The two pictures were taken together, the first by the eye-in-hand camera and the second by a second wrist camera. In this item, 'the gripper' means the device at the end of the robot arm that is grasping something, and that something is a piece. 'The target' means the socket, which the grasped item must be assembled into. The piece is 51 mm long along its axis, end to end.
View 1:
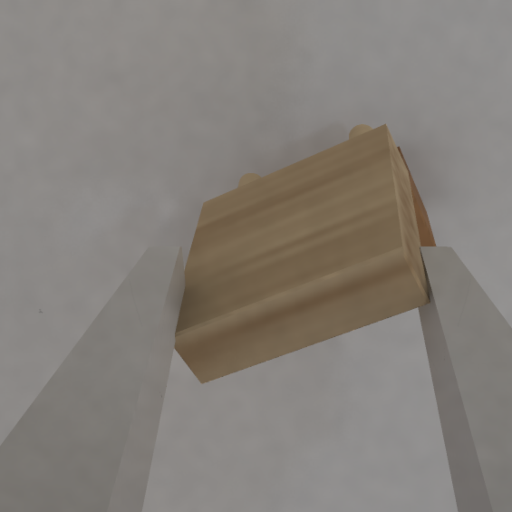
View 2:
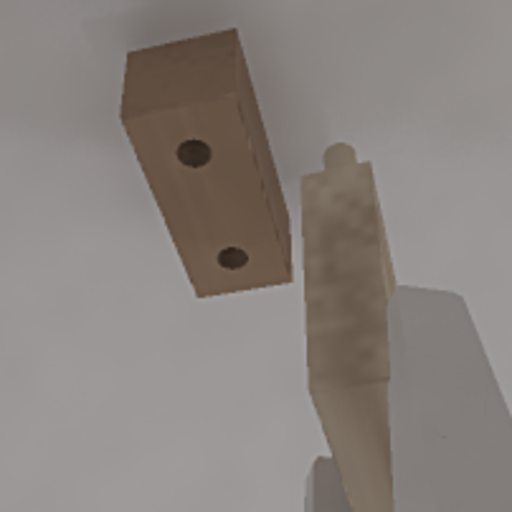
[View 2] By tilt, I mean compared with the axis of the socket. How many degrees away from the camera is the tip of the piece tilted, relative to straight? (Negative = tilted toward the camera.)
2°

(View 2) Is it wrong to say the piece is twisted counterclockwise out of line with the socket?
No

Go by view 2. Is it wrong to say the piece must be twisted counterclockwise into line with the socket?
Yes

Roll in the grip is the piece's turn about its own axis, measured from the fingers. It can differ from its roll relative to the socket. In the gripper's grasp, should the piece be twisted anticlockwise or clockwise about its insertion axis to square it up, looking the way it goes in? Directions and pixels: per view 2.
Clockwise

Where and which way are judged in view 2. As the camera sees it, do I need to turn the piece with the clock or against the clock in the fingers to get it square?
with

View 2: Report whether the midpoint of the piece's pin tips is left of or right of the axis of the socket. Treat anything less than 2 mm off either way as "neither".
Right

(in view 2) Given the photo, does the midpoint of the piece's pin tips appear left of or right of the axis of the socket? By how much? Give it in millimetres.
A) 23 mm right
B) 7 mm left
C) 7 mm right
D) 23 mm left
A

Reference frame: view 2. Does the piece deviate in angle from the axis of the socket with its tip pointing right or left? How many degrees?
1 deg right

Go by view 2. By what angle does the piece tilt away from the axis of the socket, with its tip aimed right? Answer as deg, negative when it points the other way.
1
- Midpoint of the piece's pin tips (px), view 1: (305, 159)
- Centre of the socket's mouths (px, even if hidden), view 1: (329, 252)
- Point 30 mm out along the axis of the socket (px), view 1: (334, 339)
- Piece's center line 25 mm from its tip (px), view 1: (301, 225)
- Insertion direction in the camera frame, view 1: [0.00, -0.56, 0.83]
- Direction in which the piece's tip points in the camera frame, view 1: [0.04, -0.57, 0.82]
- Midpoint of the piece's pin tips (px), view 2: (353, 211)
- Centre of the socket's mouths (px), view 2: (214, 209)
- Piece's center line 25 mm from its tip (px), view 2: (363, 322)
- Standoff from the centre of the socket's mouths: 2 mm
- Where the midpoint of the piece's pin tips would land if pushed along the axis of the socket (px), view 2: (352, 204)
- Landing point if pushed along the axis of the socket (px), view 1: (305, 156)

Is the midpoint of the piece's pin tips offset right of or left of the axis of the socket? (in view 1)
Left
